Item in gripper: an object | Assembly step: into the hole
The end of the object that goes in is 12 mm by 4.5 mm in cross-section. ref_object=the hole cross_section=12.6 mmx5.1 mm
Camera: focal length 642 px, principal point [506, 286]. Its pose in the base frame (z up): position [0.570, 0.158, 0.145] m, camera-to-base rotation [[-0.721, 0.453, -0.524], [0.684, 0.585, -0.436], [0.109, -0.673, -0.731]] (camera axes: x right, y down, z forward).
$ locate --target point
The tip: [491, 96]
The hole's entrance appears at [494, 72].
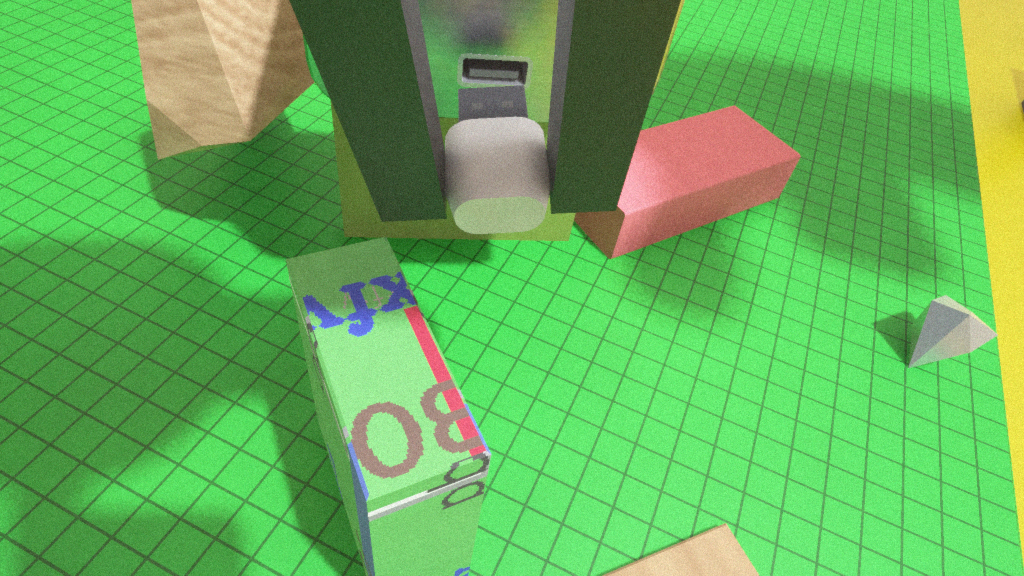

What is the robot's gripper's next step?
Swing the object's tail end 2.2° to the right and 3.4° nearer to the camera, pivoting on its tip. Roll it 7.9° clockwise, as seen from its tail end. Shift the object 1.2 mm to the right and 0.8 mm further from the camera. Then guide it straight in.

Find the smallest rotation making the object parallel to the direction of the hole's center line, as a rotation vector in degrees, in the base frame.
[3, -2, 1]

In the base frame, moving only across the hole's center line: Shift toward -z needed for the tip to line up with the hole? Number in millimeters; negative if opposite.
+0.5

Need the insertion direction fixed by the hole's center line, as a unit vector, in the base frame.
[-0.62, -0.78, 0.00]
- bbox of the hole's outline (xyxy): [461, 57, 528, 85]
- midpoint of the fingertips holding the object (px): [497, 187]
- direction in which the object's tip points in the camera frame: [-0.06, -0.78, 0.62]
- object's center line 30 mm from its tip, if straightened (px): [505, 203]
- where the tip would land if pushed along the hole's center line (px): [488, 69]
